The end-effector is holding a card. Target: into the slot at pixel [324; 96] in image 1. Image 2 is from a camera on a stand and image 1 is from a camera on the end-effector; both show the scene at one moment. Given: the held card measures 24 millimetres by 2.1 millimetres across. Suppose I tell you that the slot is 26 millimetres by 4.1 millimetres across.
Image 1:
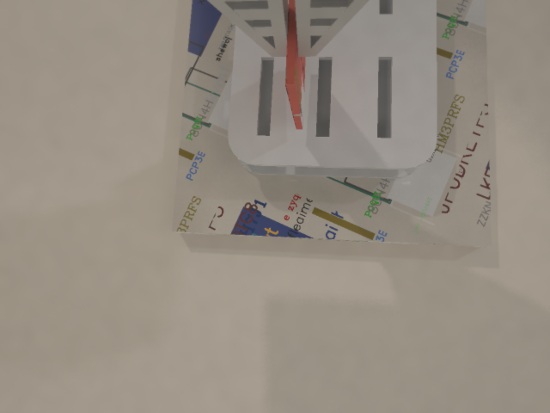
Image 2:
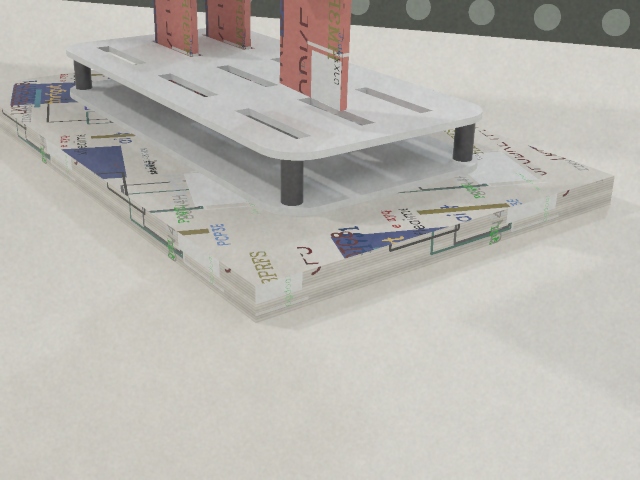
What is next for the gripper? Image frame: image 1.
Swing the card's top 3 degrees away from the camera, pivoting on its lower end. Move the card 7.0 mm right. Then guide it straight in.
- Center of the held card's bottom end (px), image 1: [301, 90]
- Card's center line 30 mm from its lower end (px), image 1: [292, 36]
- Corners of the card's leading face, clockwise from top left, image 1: [298, 51], [305, 51], [303, 129], [296, 129]
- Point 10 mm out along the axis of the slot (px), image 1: [325, 81]
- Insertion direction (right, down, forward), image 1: [0.10, 0.14, 0.99]
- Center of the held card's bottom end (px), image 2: [312, 96]
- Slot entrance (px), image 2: [334, 110]
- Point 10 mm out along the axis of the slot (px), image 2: [335, 70]
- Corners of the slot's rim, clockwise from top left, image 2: [296, 99], [310, 97], [375, 122], [361, 125]
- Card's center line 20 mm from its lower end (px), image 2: [313, 11]
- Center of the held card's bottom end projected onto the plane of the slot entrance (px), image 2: [311, 115]
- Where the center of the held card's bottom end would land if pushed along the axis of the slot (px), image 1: [301, 97]

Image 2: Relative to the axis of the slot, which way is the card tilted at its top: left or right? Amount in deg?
0 degrees

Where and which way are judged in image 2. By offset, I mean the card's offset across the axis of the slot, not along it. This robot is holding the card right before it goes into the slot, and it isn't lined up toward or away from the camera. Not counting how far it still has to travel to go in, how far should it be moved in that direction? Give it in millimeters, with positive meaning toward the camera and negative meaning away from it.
-4.4 mm

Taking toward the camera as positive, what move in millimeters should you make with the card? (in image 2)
-4.4 mm
